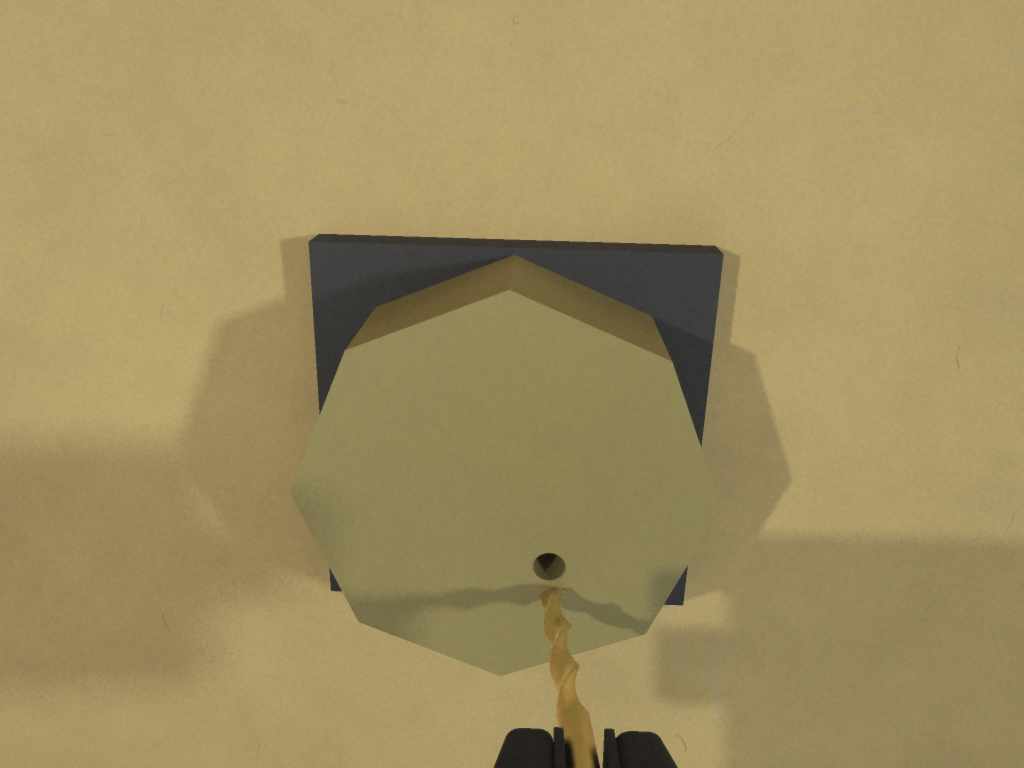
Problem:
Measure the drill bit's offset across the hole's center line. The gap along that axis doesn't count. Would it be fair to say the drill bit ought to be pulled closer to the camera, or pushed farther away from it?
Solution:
pulled

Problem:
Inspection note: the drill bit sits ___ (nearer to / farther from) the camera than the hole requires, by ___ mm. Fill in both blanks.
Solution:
Farther from, 5.4 mm

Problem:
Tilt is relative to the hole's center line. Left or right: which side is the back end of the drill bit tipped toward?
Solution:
Right

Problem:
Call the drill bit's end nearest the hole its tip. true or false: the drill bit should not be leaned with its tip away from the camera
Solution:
true

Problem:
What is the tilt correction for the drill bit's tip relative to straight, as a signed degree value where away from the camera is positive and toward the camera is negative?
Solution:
-6°
